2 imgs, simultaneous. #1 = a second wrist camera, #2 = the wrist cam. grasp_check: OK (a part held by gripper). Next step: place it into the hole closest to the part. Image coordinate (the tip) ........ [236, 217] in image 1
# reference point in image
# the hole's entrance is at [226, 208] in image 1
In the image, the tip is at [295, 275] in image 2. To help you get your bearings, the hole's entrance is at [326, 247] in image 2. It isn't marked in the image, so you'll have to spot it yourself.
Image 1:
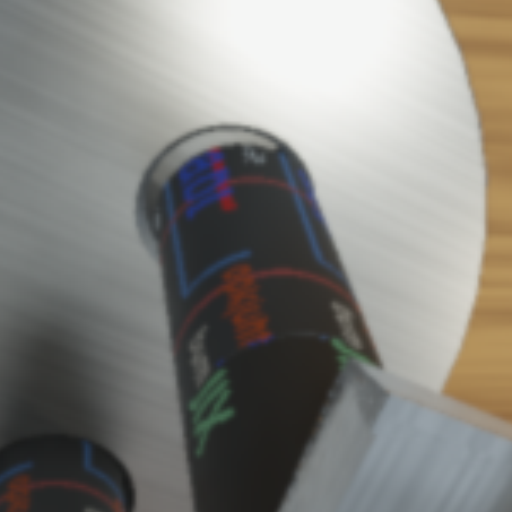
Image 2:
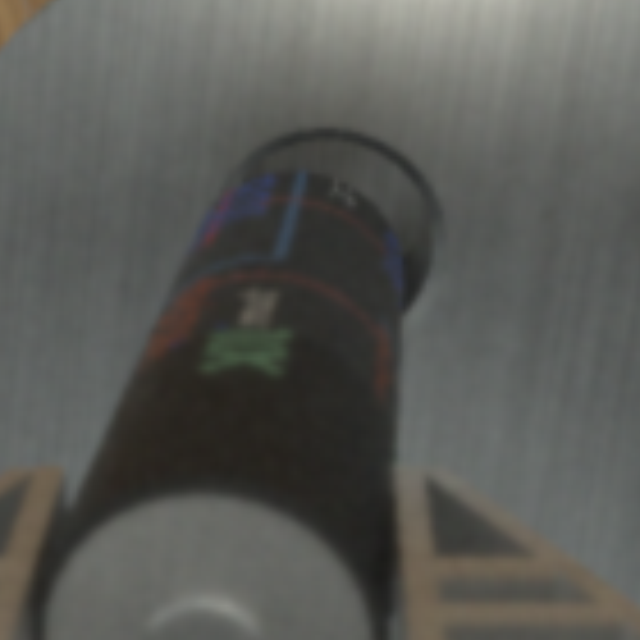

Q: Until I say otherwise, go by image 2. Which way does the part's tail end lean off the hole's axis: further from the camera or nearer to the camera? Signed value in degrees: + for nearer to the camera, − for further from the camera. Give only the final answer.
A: -1
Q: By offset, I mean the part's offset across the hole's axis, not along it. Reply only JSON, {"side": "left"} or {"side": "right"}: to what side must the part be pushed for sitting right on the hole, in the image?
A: {"side": "right"}
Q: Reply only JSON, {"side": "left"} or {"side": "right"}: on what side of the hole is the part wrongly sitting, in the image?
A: {"side": "left"}
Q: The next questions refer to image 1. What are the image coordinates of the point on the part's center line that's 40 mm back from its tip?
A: [289, 418]
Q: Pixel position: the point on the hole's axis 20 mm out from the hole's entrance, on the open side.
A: [249, 290]
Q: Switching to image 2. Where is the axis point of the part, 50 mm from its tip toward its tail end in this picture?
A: [237, 523]
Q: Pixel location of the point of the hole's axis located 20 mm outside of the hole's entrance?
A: [312, 315]
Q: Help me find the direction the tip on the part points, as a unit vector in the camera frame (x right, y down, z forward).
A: [0.06, -0.24, 0.97]
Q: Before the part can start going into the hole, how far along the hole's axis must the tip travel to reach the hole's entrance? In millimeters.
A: 7.0 mm
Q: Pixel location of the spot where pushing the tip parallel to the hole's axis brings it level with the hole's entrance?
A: [301, 253]
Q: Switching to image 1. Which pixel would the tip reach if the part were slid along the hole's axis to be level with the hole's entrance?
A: [229, 191]
